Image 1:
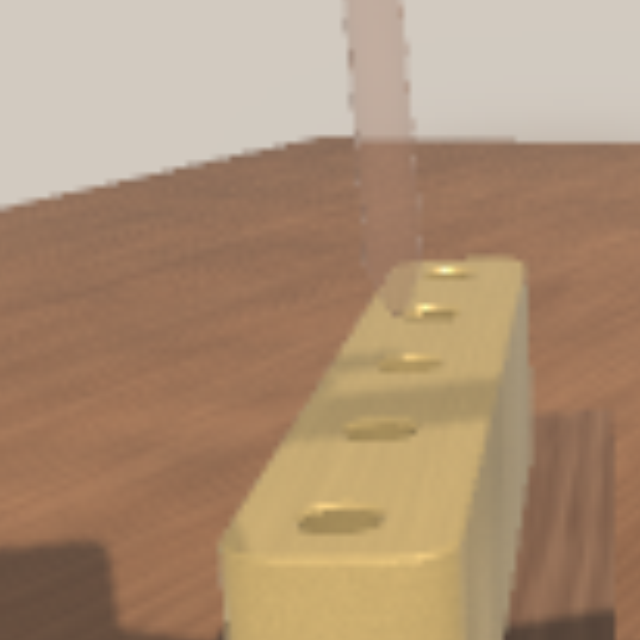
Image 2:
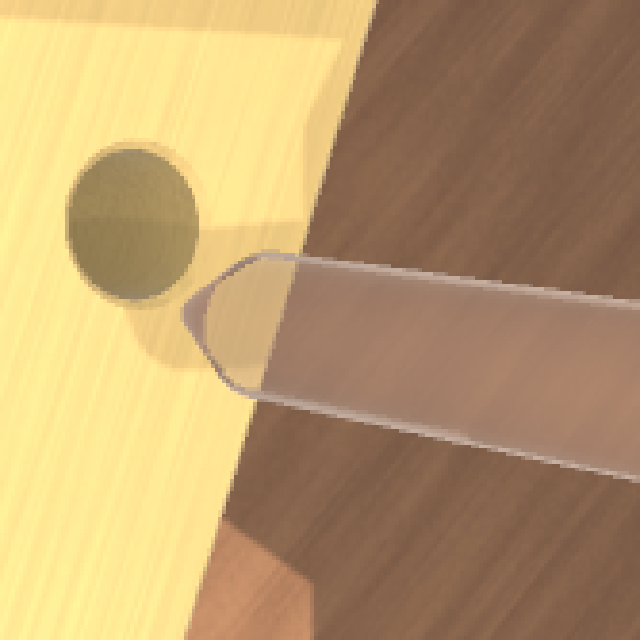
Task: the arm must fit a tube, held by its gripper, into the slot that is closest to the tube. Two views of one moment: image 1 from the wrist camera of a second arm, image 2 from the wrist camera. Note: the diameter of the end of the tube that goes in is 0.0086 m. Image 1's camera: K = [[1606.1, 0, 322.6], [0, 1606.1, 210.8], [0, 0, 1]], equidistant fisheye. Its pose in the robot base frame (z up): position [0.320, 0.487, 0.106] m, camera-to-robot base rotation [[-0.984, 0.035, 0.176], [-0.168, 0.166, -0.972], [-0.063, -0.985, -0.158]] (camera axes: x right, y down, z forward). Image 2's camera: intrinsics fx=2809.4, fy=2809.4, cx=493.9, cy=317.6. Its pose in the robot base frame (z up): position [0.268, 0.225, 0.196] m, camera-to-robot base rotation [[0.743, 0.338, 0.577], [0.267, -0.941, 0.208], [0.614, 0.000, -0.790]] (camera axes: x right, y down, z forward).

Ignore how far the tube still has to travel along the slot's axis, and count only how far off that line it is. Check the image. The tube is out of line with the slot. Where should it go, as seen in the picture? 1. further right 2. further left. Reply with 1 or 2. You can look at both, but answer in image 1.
1

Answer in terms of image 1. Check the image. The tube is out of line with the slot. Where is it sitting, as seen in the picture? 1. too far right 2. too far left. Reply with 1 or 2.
2

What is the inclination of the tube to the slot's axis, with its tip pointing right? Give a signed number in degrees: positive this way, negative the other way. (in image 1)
1

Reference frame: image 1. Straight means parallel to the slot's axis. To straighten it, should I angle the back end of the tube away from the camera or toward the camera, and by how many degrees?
Toward the camera, 5 degrees

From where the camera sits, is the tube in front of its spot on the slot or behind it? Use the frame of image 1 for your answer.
behind

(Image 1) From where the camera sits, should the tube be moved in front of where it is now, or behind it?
in front

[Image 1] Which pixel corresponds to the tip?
(398, 314)

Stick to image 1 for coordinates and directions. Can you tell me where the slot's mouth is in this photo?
(409, 364)

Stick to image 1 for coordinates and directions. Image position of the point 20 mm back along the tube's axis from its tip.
(387, 180)

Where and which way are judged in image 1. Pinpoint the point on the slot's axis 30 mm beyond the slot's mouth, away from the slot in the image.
(398, 161)

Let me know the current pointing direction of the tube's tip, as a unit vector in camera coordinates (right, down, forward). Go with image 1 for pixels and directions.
[0.08, 0.99, 0.06]

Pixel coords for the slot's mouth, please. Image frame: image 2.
(139, 224)

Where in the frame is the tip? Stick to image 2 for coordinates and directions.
(196, 312)

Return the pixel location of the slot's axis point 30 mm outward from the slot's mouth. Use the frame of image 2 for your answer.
(429, 209)

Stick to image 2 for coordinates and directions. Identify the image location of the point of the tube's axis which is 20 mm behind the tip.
(392, 347)

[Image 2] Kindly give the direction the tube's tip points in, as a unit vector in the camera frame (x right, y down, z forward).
[-0.61, -0.09, 0.78]

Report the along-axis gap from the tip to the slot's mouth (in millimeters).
6.4

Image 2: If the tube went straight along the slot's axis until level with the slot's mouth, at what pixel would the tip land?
(142, 313)

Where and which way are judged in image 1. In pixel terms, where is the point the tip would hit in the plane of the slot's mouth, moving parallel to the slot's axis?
(400, 355)
